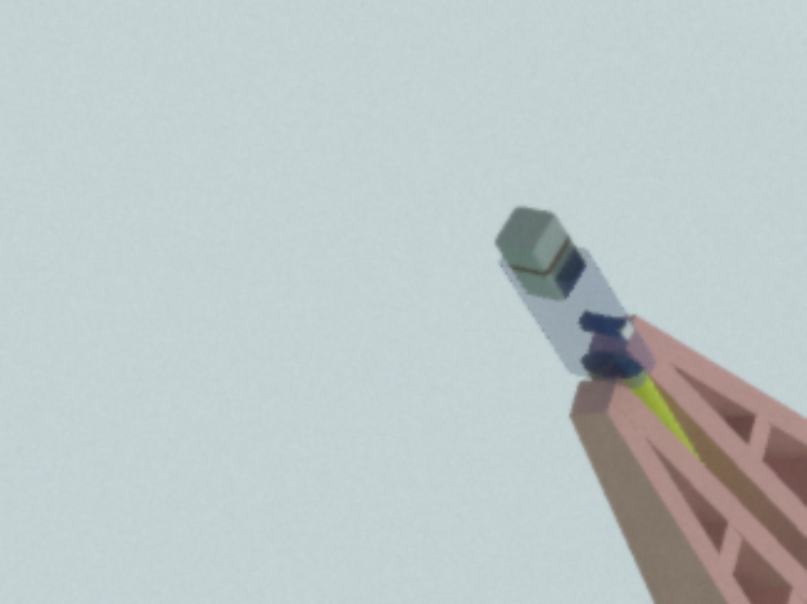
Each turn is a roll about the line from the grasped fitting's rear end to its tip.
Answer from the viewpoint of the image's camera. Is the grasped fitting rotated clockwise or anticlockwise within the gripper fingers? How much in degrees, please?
clockwise, 15.1°
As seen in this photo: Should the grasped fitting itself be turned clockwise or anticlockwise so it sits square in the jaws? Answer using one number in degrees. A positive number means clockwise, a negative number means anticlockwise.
-15.1
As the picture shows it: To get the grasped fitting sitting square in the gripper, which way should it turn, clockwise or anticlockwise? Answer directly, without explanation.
anticlockwise
